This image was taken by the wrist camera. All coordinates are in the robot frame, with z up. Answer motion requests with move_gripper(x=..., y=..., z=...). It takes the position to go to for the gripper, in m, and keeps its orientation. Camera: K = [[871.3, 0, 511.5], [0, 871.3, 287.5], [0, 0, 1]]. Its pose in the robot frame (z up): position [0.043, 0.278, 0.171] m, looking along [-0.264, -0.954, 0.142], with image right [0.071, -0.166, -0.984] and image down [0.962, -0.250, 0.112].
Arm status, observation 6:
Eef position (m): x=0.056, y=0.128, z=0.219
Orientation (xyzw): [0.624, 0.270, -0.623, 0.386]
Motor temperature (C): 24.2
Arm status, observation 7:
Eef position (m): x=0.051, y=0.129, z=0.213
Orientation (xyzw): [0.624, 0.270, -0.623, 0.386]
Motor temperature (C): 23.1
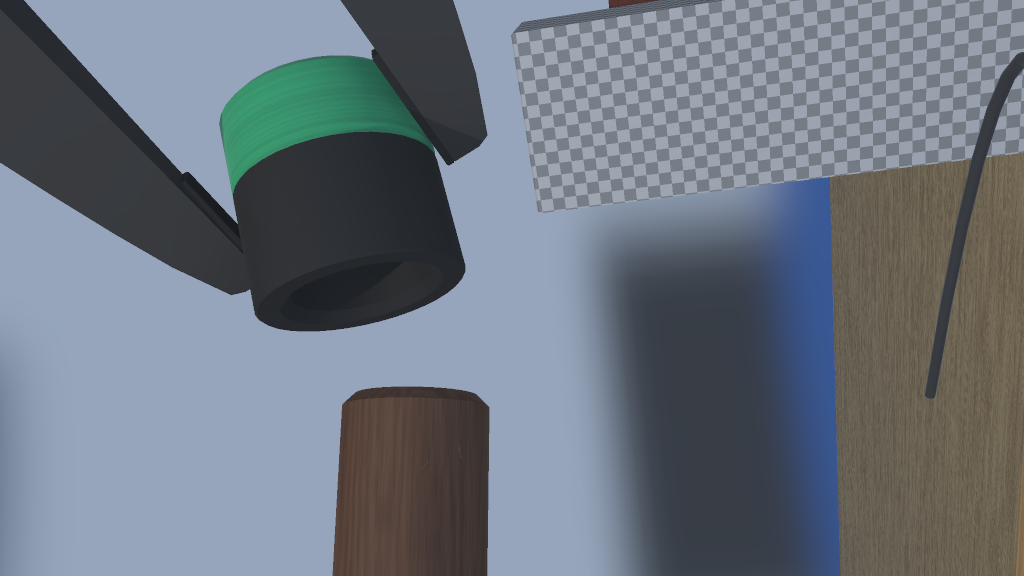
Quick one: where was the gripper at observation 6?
x=0.056, y=0.128, z=0.219

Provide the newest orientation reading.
[0.624, 0.270, -0.623, 0.386]

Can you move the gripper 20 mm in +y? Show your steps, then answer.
Now at x=0.051, y=0.129, z=0.213
Move by x=0.000, y=0.020, z=0.000
x: 0.051 + 0.000 = 0.051
y: 0.129 + 0.020 = 0.149
z: 0.213 + 0.000 = 0.213
Answer: move_gripper(x=0.051, y=0.149, z=0.213)
